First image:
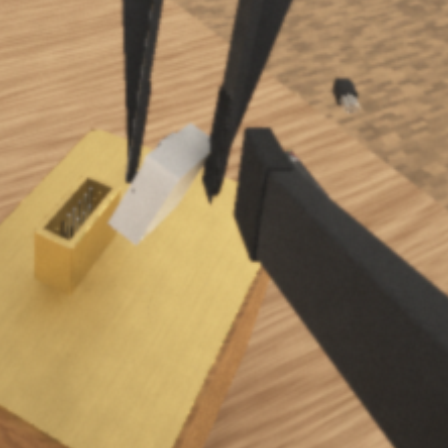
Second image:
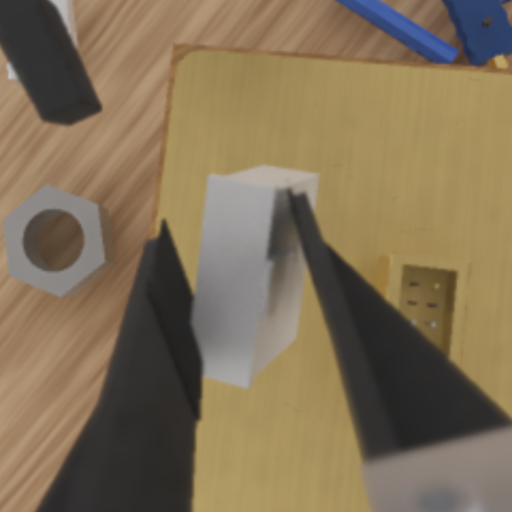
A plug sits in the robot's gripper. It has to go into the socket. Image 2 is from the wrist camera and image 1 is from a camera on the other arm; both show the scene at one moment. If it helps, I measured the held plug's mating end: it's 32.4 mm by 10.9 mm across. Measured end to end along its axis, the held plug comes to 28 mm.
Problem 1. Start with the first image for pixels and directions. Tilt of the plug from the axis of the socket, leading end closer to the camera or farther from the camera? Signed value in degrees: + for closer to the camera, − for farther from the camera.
7
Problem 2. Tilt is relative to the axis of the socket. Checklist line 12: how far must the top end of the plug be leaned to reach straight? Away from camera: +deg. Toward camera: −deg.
-7°
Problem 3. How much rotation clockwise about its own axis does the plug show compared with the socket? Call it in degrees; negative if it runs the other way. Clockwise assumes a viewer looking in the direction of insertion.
4
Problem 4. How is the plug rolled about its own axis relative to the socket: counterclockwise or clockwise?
clockwise
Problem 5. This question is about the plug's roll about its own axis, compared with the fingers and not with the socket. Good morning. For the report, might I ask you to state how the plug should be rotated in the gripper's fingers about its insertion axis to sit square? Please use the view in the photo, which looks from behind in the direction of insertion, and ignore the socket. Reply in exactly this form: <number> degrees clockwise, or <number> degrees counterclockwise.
26 degrees counterclockwise
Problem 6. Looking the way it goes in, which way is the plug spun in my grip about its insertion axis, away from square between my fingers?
Clockwise
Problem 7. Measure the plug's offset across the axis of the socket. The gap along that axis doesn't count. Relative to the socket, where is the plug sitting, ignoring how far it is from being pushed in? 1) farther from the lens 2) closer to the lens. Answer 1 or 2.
2
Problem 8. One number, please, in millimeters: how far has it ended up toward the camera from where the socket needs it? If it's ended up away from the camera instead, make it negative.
+27.2 mm
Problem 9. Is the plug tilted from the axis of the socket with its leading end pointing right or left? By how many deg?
left, 21°
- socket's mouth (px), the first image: (79, 207)
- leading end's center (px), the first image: (144, 214)
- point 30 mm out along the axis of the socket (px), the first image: (81, 147)
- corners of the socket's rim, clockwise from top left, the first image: (87, 177), (113, 188), (69, 241), (42, 228)
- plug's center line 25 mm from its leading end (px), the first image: (180, 156)
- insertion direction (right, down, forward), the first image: [-0.03, 0.79, 0.62]
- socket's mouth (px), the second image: (422, 343)
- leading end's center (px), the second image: (280, 252)
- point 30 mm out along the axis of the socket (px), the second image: (449, 353)
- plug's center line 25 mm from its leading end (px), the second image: (234, 279)
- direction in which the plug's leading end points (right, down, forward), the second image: [0.44, -0.13, 0.89]
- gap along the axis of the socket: 26.7 mm
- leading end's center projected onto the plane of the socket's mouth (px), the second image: (281, 257)
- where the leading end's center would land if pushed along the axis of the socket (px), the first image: (136, 268)
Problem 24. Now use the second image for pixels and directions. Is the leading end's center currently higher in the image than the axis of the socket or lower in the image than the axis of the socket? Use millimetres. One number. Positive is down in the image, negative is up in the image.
-18.8
